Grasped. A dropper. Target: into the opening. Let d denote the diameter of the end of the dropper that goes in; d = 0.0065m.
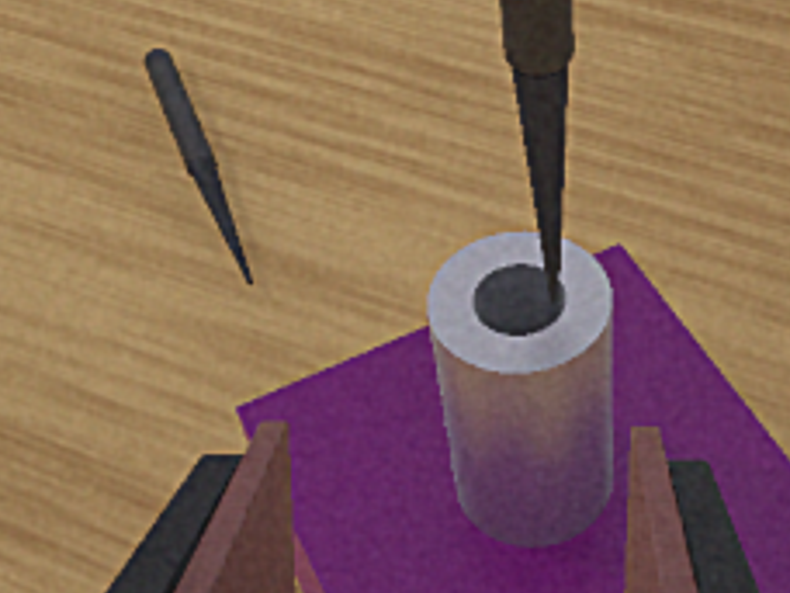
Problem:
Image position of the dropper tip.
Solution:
x=554, y=299
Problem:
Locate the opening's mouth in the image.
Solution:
x=519, y=299
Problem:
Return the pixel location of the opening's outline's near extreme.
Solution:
x=521, y=335
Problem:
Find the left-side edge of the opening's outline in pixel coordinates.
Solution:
x=472, y=302
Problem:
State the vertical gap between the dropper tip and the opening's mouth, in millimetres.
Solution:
3 mm
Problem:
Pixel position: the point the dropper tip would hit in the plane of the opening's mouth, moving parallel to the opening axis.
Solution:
x=555, y=313
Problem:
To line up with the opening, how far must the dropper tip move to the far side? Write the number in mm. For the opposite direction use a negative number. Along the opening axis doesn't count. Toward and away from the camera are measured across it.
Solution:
3
